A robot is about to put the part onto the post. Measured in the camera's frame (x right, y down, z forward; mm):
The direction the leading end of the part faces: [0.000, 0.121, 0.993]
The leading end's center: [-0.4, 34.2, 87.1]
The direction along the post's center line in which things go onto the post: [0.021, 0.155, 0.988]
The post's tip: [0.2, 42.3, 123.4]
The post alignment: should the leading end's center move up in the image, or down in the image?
down
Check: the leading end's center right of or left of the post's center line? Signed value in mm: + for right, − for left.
0.2
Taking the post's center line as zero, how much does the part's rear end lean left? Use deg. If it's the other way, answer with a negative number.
-1
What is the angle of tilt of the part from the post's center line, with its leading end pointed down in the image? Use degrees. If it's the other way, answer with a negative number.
-2
